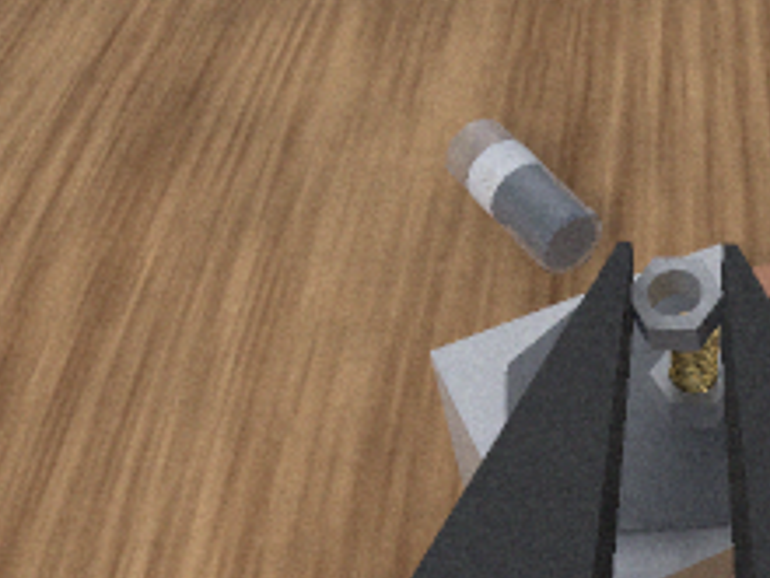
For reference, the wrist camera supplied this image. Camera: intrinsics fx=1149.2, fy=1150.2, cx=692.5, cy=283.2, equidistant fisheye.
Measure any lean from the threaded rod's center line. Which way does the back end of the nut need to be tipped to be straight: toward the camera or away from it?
The back end needs to be tipped away from the camera.
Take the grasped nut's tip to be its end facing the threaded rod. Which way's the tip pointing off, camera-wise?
Away from the camera.
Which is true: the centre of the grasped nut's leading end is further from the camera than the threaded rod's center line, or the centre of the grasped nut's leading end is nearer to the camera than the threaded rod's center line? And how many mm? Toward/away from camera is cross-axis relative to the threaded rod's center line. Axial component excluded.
nearer, 1.5 mm
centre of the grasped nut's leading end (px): (678, 316)
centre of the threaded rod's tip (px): (695, 327)
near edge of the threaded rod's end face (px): (695, 346)
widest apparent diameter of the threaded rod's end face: 48 px
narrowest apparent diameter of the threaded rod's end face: 36 px
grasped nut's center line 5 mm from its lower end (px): (675, 299)
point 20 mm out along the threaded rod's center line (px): (698, 238)
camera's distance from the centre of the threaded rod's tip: 18.3 cm
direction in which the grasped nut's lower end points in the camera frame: [0.07, 0.56, 0.82]
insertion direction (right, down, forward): [-0.02, 0.68, 0.73]
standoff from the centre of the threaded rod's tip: 4.2 mm
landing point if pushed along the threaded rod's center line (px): (678, 334)
